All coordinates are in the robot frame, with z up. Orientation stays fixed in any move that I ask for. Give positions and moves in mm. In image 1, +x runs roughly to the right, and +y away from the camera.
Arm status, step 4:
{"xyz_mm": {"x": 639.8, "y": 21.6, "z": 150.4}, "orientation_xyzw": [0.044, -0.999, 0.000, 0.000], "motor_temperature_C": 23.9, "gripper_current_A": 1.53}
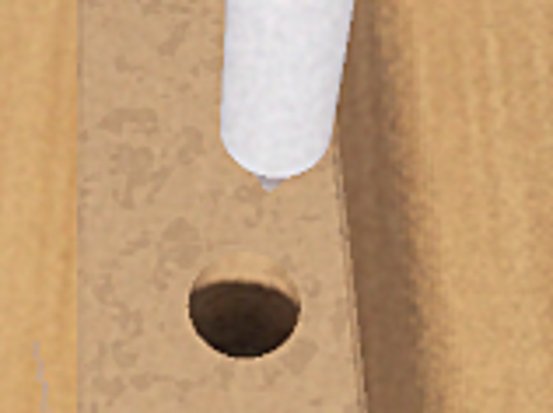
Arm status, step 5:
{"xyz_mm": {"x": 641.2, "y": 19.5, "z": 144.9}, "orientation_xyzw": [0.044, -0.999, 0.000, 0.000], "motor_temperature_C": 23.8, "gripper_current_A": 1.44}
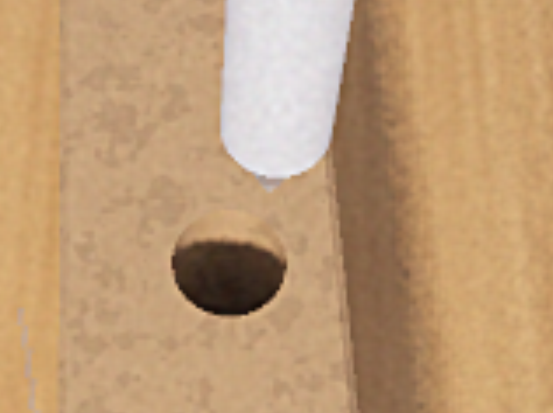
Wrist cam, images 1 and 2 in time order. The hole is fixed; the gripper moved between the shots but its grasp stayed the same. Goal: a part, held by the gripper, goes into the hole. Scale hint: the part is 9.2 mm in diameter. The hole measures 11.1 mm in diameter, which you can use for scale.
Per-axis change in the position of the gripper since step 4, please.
{"x": 1.4, "y": -2.1, "z": -5.5}

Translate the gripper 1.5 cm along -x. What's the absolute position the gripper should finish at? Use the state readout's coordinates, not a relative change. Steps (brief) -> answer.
Now at {"x": 641.2, "y": 19.5, "z": 144.9}
Move by {"x": -15.0, "y": 0.0, "z": 0.0}
x: 641.2 - 15.0 = 626.2
y: 19.5 + 0.0 = 19.5
z: 144.9 + 0.0 = 144.9
Final answer: {"x": 626.2, "y": 19.5, "z": 144.9}
